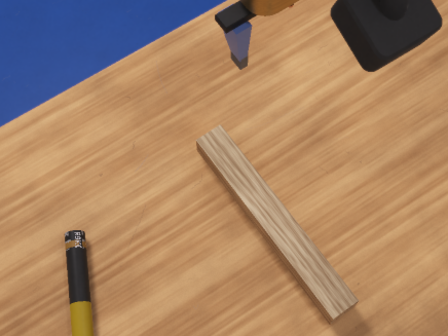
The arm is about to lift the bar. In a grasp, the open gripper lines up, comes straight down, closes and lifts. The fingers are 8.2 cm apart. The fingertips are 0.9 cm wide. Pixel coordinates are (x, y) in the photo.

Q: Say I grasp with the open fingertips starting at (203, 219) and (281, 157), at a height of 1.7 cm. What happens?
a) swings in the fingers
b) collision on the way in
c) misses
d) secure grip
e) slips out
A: d
